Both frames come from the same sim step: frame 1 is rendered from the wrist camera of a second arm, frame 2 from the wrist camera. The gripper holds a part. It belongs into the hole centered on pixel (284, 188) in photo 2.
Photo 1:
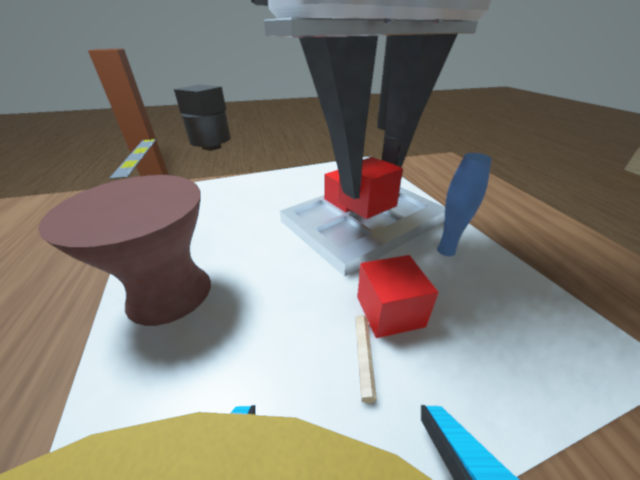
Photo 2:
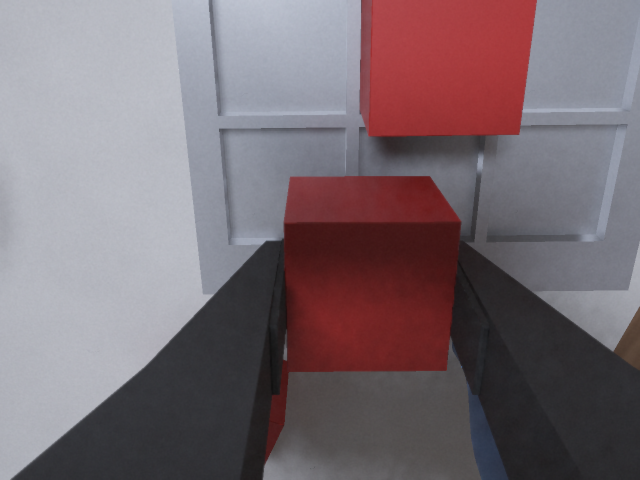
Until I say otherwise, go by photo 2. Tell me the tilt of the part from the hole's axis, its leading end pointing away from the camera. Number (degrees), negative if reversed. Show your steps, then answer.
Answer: If it were straight, the part would be seen about 24° from end-on
It's seen about 23° from end-on
Its rear end leans 24 - 23 = 1° nearer to the camera, so its leading end points further from the camera
Answer: 1

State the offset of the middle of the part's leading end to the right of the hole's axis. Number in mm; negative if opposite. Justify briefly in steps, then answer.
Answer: Leading end at [358, 240], hole at [284, 188]
Gap along the axis ≈ 19.1 mm
Pushed straight in, it lands at [353, 210]
Its miss has a component of 68.7 px to the right
Scale that way ≈ 3.96 px/mm
Offset = 68.7 / 3.96 = 17.3 mm
Answer: 17.3

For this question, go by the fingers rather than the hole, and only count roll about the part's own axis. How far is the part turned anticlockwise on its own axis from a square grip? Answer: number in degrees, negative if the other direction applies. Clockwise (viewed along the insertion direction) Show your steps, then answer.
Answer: Across its leading end, its midline runs from [291, 240] to [424, 240]
Square in the fingers, that would run from [291, 240] to [424, 240]
So it's rolled about 0°
Answer: 0

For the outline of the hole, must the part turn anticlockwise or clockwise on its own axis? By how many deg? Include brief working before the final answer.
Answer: Across its leading end, its midline runs from [291, 240] to [424, 240]
Matched to the hole, that would run from [291, 241] to [424, 239]
So it's rolled about 1° clockwise
Answer: 1° anticlockwise

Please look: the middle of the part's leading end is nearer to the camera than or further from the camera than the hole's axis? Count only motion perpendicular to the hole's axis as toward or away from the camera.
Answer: Further

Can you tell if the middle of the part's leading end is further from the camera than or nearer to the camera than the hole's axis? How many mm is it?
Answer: 5.8 mm further
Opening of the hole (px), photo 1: [342, 230]
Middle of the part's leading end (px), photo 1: [367, 204]
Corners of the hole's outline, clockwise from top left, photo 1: [314, 228], [345, 215], [371, 233], [340, 248]
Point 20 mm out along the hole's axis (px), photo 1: [344, 207]
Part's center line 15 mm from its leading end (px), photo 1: [369, 185]
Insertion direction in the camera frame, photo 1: [0.01, 0.80, 0.60]
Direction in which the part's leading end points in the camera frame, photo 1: [0.01, 0.82, 0.58]
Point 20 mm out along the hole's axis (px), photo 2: [279, 217]
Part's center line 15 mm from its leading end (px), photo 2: [363, 269]
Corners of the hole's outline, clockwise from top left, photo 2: [218, 128], [346, 127], [345, 243], [228, 244]
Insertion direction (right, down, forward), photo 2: [0.00, -0.40, 0.92]
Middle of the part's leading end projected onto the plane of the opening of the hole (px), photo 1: [365, 226]

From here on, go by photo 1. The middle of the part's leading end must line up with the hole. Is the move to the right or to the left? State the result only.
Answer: Left
